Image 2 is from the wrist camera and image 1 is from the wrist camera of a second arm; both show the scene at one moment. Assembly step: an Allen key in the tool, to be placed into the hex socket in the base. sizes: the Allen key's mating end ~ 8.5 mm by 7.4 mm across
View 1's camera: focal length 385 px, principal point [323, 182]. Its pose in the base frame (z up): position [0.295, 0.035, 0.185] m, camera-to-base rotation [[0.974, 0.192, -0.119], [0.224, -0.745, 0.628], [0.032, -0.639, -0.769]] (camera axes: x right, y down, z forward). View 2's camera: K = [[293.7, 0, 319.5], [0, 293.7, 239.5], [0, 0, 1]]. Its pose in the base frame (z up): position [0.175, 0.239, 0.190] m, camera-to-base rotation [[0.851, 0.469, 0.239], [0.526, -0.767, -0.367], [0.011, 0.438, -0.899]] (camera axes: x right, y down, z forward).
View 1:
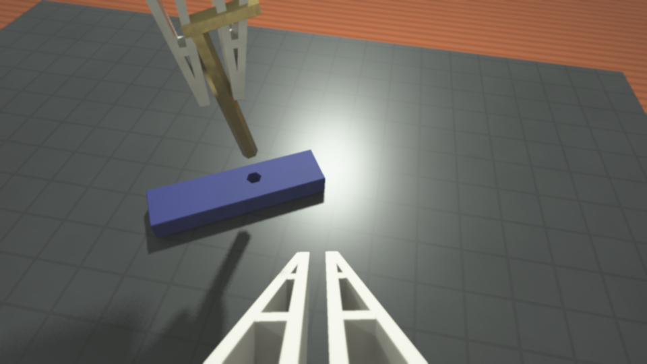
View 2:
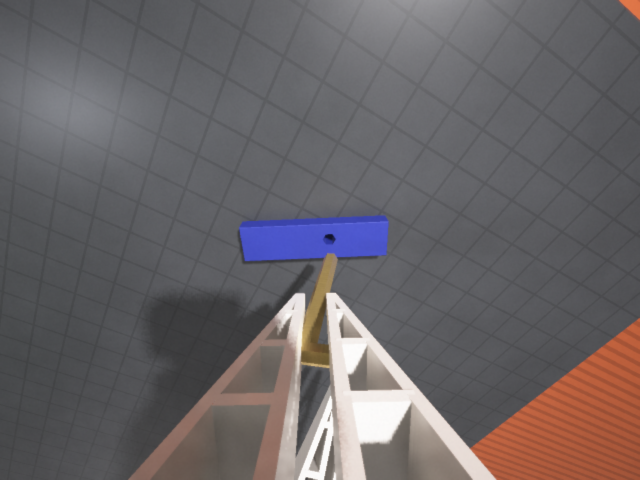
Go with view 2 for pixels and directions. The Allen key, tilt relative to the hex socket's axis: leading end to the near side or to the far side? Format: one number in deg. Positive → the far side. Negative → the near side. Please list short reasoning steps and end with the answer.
Leading end at [330, 258]
50 mm back along its center line: [315, 310]
If it were straight, that would be at [335, 312]
The difference has a component of 2.2 px to the near side
At about 1.73 px/mm, that's 2.2 / 1.73 = 1.3 mm
Its tail end leans asin(1.3 / 50) = 1° that way, so its leading end points to the far side
Answer: +1
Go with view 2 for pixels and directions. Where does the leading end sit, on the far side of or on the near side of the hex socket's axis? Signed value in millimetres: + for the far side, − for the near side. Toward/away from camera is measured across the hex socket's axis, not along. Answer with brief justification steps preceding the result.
View 2: leading end at [330, 258], hex socket at [329, 239]
View 1: leading end at [250, 153], hex socket at [254, 177]
Let g be the gap along the axis, d the offset away from view 2's camera, and s the offset to the right in view 2
s ≈ 0.0 mm
In view 2 it looks 11.6 mm out along the axis: 0.44 g + 0.9 d = 11.6
In view 1 it looks 13.1 mm out along the axis: 0.66 g - 0.74 d + 0.14 s = 13.1
Solving: g = 22.2 mm, d = 2.1 mm
Answer: +2.1
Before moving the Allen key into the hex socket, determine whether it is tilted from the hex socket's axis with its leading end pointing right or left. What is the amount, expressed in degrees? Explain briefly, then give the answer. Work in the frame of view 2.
Leading end at [330, 258]
50 mm back along its center line: [315, 310]
If it were straight, that would be at [335, 312]
The difference has a component of 19.7 px left
At about 2.19 px/mm, that's 19.7 / 2.19 = 9.0 mm
Its tail end leans asin(9.0 / 50) = 10° that way, so its leading end points right
Answer: right, 10 deg
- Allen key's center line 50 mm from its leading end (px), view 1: [217, 78]
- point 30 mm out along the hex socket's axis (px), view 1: [247, 140]
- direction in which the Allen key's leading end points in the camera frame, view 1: [0.14, 0.59, 0.79]
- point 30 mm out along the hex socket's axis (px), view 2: [331, 261]
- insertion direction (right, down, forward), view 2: [-0.01, -0.44, 0.90]
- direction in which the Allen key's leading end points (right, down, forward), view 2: [0.17, -0.42, 0.89]
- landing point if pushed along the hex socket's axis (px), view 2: [329, 242]
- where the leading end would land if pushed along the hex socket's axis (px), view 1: [255, 180]
